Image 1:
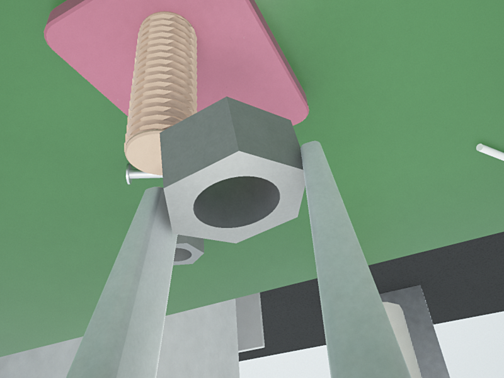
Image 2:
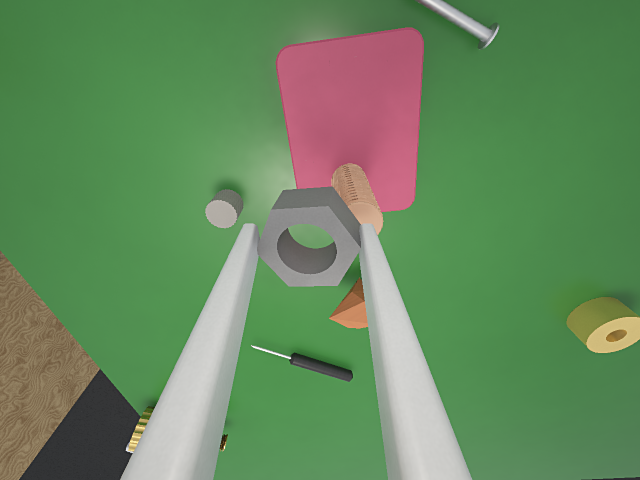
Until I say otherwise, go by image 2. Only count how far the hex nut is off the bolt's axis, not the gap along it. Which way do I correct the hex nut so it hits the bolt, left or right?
right
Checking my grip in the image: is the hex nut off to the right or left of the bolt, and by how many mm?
Left, 18.5 mm
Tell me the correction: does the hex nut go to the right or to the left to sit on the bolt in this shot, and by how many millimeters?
To the right, 18.5 millimeters
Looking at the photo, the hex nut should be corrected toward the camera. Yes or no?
No
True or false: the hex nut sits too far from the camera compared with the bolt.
False
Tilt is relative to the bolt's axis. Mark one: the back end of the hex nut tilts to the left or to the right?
left
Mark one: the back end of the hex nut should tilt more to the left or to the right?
right
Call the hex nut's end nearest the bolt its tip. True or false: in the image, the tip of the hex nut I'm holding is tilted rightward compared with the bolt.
True
